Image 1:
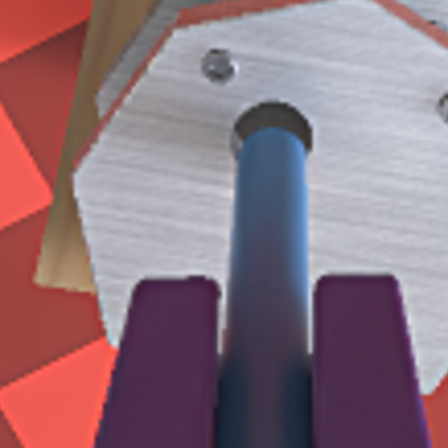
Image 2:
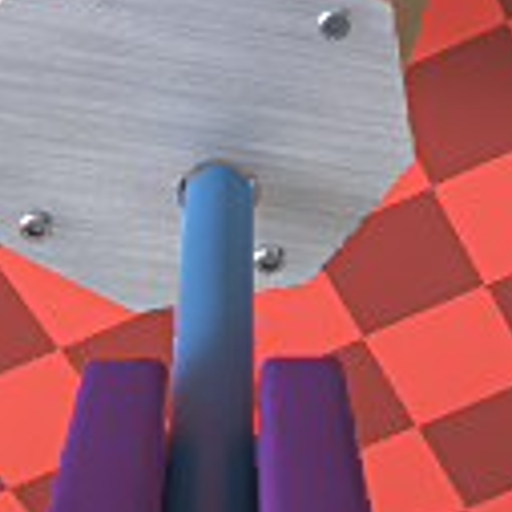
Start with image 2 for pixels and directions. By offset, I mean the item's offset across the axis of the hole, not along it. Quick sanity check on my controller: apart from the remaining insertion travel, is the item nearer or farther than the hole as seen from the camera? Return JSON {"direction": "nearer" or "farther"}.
{"direction": "nearer"}
